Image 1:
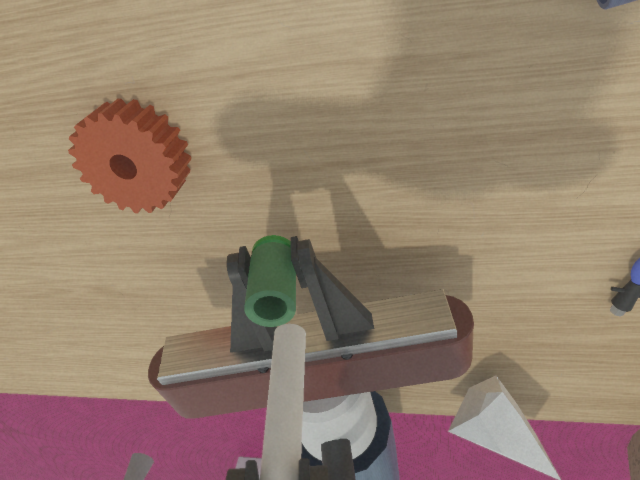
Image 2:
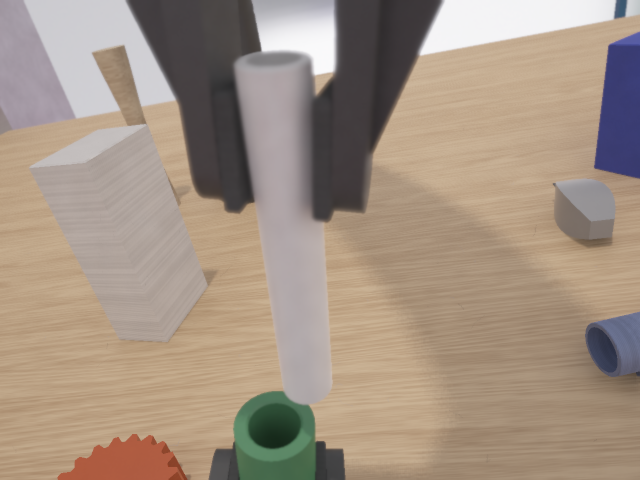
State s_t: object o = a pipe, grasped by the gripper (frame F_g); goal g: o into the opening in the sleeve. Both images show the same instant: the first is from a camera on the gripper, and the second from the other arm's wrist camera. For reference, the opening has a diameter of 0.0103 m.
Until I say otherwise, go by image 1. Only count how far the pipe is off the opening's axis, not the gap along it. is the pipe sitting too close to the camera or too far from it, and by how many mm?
too close to the camera, 1.9 mm

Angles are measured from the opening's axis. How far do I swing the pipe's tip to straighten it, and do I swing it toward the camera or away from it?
5°, away from the camera

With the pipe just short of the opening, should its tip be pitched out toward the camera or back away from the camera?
Back away from the camera

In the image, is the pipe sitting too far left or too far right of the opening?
Right

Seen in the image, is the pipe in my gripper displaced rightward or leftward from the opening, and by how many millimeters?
Rightward, 6.2 mm
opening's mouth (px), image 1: [270, 309]
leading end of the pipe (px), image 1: [290, 333]
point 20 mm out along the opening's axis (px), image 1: [266, 362]
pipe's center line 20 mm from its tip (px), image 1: [285, 397]
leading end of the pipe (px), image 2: [307, 383]
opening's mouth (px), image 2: [274, 423]
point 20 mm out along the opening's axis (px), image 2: [269, 347]
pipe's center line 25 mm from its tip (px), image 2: [296, 276]
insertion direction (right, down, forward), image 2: [0.00, 0.86, 0.51]
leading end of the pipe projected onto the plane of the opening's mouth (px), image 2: [308, 423]
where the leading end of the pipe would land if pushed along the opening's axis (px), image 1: [290, 305]

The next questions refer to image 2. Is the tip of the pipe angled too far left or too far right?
Too far right

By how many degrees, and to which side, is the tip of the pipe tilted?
4° to the right
